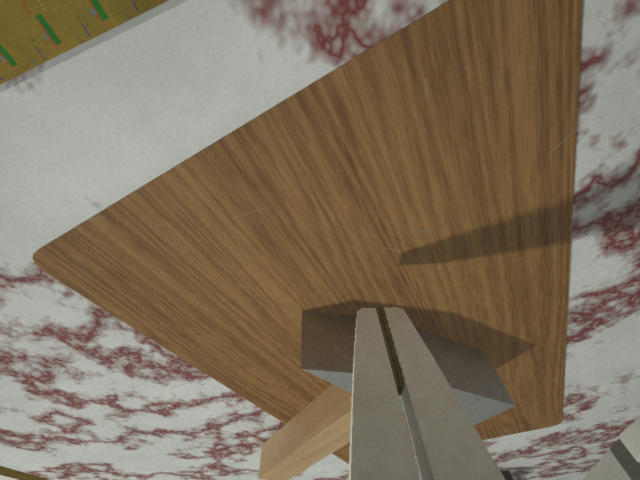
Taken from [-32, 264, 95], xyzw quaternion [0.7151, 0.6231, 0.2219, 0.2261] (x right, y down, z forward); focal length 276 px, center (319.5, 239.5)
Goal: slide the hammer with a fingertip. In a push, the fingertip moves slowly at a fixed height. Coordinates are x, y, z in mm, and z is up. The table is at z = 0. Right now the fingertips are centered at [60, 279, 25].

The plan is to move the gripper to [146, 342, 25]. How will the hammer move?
It slides, and turns clockwise by about 10° (seen from above).
